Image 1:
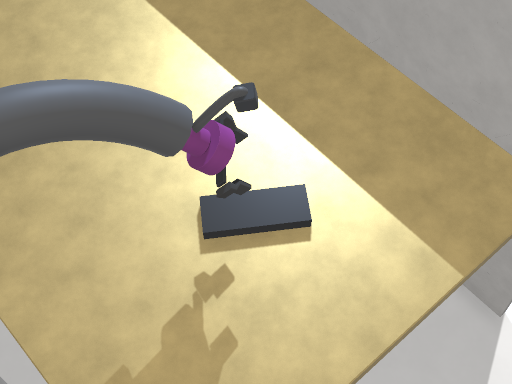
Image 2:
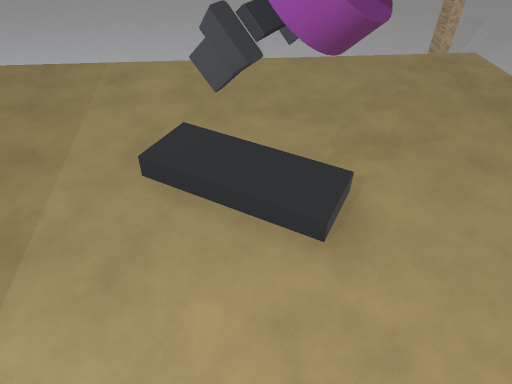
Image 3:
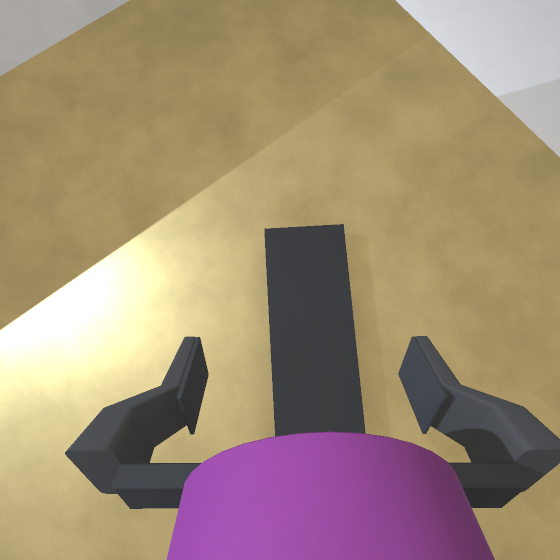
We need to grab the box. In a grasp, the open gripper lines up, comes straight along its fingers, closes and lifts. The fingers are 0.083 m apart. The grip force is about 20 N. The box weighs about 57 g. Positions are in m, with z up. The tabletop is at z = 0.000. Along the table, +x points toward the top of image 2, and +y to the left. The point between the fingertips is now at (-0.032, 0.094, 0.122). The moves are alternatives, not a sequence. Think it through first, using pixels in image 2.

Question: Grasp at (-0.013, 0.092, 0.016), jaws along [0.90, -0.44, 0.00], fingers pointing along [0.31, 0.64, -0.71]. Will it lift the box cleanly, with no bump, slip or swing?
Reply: Open fingertips: (225, 196) and (270, 143)
Their height above the table: 0.016 m
Way in: clear.
The fingers overlap it by 0.017 m from their tips.
Width at the pads: 0.065 m
Once gripped, the pads press on it head-on.
Weight: about 57 g
Center of mass: (244, 173)
The pads can hold that.
Answer: Yes

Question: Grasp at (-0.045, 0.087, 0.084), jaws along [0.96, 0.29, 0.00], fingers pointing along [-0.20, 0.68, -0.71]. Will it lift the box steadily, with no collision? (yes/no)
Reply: Open fingertips: (241, 86) and (278, 146)
Their height above the table: 0.084 m
Way in: clear.
Between the pads: nothing. They close 0.078 m to the side of it.
Answer: no

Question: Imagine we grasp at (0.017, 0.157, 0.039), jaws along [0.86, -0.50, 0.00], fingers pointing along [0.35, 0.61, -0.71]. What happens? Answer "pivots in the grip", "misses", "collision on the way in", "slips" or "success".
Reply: Open fingertips: (139, 147) and (203, 105)
Their height above the table: 0.039 m
Way in: clear.
Between the pads: nothing. They close 0.014 m short of it.
Answer: misses
